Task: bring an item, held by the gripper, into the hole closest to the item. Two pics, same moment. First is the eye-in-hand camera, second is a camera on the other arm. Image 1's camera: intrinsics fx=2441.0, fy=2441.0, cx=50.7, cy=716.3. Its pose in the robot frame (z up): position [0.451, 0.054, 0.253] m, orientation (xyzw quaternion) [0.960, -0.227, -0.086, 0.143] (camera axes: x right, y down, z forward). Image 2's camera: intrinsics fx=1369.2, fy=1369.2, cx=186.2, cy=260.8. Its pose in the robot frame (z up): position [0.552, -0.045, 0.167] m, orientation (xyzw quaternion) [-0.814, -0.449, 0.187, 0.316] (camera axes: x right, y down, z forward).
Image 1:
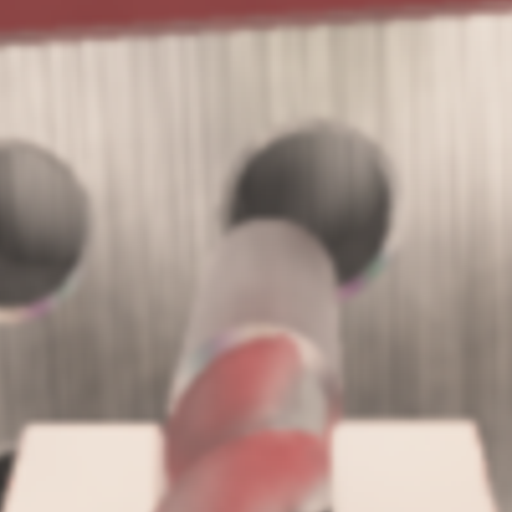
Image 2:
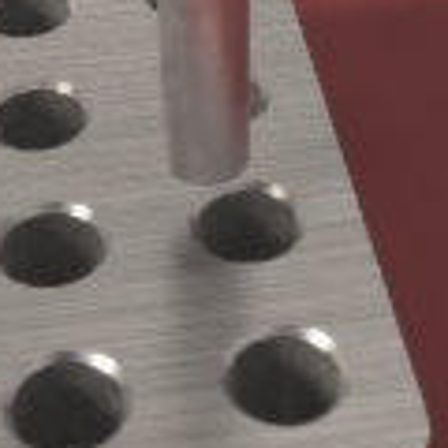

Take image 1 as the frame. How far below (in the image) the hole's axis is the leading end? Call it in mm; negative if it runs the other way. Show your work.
Leading end at [268, 284], hole at [311, 213]
Gap along the axis ≈ 8.2 mm
Pushed straight in, it lands at [269, 271]
Its miss has a component of 58.1 px toward the bottom of the picture
Scale that way ≈ 11.3 px/mm
Offset = 58.1 / 11.3 = 5.1 mm
So: 5.1
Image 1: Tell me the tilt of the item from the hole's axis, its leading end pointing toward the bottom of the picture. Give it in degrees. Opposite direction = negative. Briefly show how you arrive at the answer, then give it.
Leading end at [268, 284]
50 mm back along its center line: [257, 403]
If it were straight, that would be at [256, 393]
The difference has a component of 10.0 px toward the bottom of the picture
At about 14.69 px/mm, that's 10.0 / 14.69 = 0.7 mm
Its back end leans asin(0.7 / 50) = 1° that way, so its leading end points toward the top of the picture
So: -1
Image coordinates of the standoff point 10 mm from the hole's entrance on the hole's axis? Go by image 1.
[311, 227]
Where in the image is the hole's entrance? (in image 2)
[247, 220]
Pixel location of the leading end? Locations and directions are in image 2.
[208, 163]
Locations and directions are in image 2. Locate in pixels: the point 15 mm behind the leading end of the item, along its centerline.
[205, 78]
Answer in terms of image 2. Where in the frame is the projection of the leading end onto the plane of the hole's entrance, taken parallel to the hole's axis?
[208, 205]
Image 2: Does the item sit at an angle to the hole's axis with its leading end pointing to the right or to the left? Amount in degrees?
Right, 1°
